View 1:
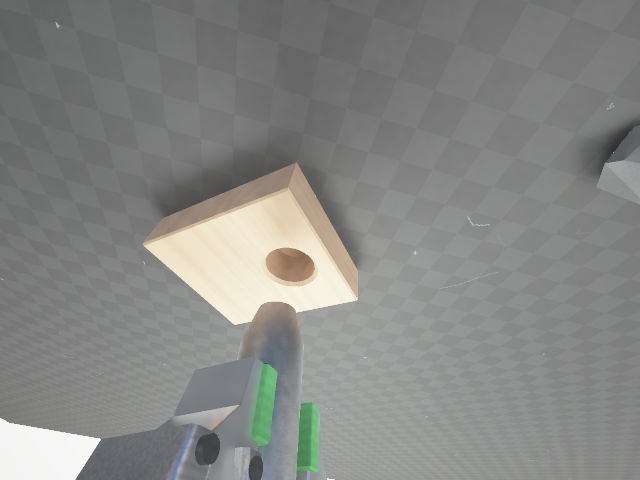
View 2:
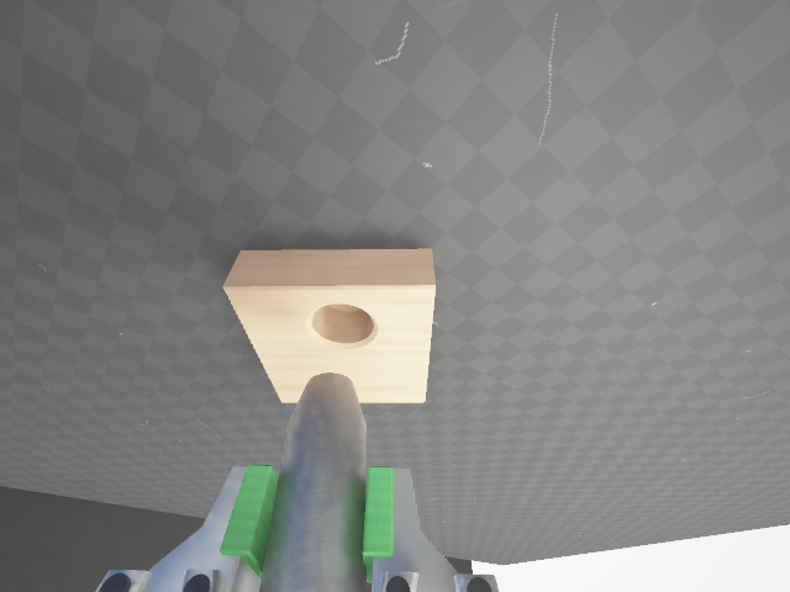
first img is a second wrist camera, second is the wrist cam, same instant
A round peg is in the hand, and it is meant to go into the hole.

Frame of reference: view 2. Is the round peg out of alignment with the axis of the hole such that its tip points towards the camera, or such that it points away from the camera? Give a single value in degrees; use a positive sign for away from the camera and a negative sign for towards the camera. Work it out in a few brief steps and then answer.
Tip at (330, 386)
30 mm back along its center line: (322, 488)
If it were straight, that would be at (314, 490)
The difference has a component of 2.5 px towards the camera
At about 1.19 px/mm, that's 2.5 / 1.19 = 2.1 mm
Its tail end leans asin(2.1 / 30) = 4° that way, so its tip points away from the camera
Final answer: 4

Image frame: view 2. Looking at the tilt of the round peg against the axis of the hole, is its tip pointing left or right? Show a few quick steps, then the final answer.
Tip at (330, 386)
30 mm back along its center line: (322, 488)
If it were straight, that would be at (314, 490)
The difference has a component of 7.0 px right
At about 3.96 px/mm, that's 7.0 / 3.96 = 1.8 mm
Its tail end leans asin(1.8 / 30) = 3° that way, so its tip points left
Final answer: left

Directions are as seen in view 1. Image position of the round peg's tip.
(277, 311)

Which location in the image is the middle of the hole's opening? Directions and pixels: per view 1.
(289, 268)

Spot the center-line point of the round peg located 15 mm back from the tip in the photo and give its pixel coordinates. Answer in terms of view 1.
(272, 349)

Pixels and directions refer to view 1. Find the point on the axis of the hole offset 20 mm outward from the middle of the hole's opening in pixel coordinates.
(280, 305)

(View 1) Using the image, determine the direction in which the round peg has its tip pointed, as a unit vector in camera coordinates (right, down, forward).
[0.02, -0.70, 0.71]

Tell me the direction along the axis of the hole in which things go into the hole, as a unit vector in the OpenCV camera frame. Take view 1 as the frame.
[0.10, -0.67, 0.74]

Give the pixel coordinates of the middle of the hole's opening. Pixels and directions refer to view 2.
(342, 328)

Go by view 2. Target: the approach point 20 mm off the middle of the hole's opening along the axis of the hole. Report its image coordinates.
(335, 376)

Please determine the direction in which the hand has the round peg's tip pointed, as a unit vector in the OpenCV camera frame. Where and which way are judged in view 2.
[-0.06, -0.67, 0.74]

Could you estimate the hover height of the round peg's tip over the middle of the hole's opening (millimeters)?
23.8 mm

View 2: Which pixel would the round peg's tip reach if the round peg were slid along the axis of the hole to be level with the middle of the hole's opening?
(339, 327)

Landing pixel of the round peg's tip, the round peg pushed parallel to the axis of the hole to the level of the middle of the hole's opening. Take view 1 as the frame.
(288, 266)

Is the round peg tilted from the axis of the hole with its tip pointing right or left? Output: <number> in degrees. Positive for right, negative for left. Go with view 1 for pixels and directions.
-5

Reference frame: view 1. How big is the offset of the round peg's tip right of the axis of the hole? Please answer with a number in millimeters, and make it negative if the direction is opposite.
-0.5
